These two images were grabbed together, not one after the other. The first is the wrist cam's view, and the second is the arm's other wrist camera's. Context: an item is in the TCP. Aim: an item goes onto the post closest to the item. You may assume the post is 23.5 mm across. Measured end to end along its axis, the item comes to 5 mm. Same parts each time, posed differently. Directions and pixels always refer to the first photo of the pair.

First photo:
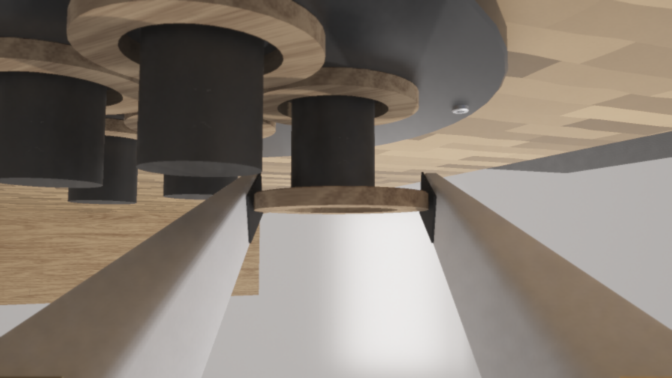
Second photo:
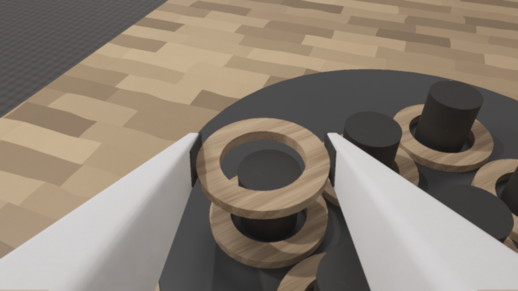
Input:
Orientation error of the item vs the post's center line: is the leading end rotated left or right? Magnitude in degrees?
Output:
0°
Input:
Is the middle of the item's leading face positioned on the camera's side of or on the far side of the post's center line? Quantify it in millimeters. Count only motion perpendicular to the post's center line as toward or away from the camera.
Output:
far side, 0.6 mm
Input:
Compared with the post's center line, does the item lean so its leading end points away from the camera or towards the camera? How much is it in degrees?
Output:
0°
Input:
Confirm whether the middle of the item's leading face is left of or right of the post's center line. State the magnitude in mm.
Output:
right, 2.3 mm

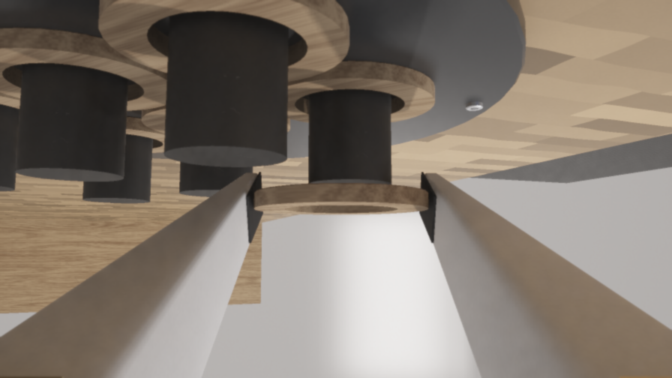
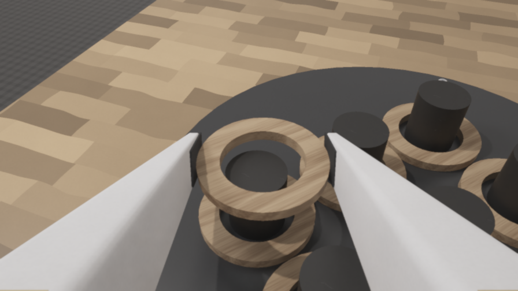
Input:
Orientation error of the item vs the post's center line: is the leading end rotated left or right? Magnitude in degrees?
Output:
0°
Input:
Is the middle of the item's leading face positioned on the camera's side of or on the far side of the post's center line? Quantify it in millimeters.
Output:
camera's side, 0.5 mm
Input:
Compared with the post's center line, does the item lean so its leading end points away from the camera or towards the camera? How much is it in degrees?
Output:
0°
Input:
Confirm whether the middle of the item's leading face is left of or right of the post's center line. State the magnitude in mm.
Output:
left, 2.4 mm

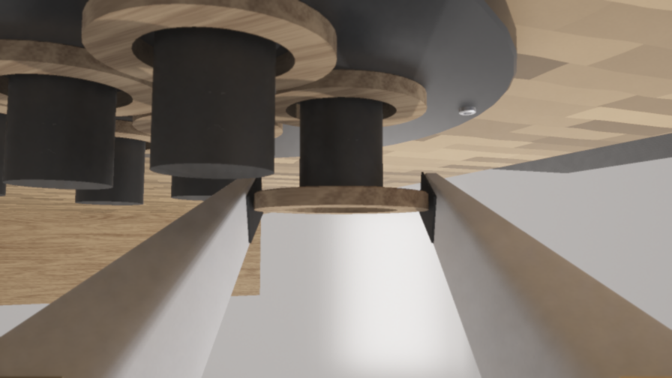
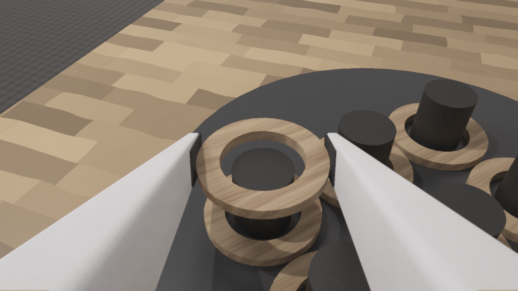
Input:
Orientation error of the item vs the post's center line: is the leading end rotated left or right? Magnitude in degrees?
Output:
0°
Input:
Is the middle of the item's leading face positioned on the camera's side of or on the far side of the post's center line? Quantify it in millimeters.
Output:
0.0 mm
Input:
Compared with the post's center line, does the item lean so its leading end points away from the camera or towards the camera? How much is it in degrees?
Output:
0°
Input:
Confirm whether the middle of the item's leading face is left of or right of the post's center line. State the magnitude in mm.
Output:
0.0 mm

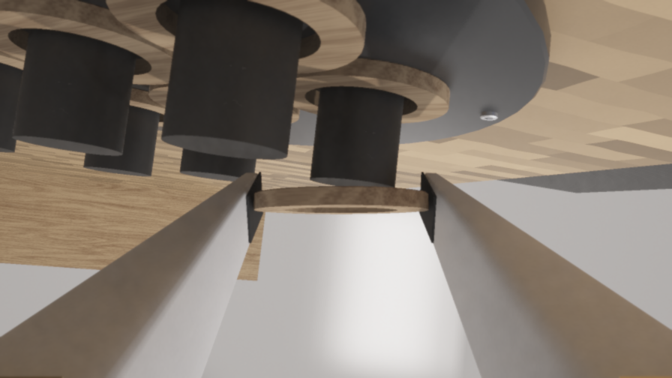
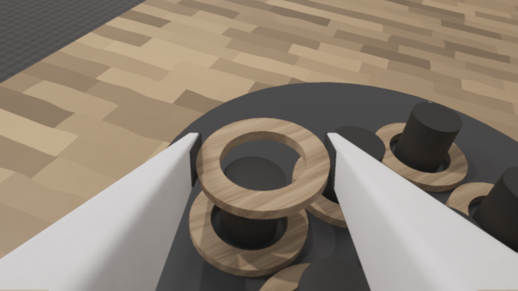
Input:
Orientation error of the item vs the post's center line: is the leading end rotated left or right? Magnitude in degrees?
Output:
left, 6°
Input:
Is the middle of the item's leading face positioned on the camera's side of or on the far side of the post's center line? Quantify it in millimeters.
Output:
far side, 3.0 mm
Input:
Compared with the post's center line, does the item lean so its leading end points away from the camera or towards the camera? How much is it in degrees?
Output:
away, 1°
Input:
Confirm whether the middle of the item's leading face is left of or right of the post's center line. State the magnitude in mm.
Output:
left, 2.7 mm

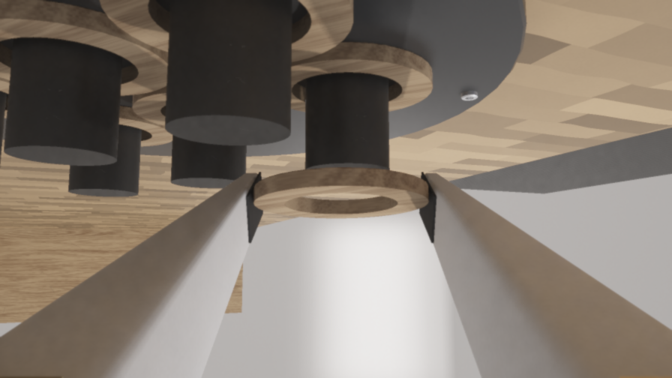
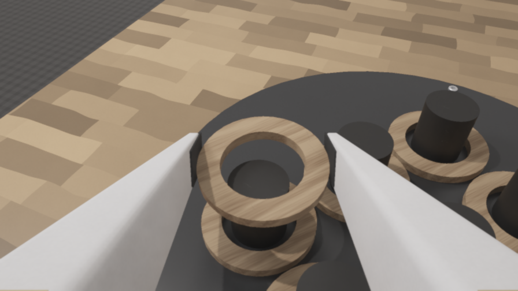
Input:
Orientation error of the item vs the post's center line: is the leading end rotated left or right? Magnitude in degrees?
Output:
0°
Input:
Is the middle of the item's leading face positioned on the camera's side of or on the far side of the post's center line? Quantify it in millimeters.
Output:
far side, 1.5 mm
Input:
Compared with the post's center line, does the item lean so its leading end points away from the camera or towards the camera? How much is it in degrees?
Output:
away, 5°
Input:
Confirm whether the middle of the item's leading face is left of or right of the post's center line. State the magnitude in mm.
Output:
left, 1.8 mm
